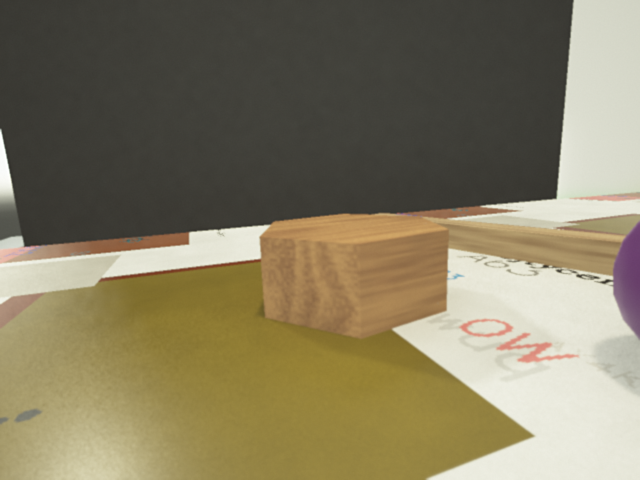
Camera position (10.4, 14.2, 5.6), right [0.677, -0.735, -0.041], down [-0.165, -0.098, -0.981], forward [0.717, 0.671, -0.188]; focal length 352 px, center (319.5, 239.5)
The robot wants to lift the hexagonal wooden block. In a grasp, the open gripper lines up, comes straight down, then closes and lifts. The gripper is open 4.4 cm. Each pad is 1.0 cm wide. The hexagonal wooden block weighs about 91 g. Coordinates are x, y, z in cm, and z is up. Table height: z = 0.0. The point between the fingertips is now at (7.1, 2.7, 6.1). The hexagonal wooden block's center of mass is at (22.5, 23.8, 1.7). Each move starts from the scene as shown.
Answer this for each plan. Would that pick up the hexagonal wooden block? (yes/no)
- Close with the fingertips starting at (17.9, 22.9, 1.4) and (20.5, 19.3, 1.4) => no
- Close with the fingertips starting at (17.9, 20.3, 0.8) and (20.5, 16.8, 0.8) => no
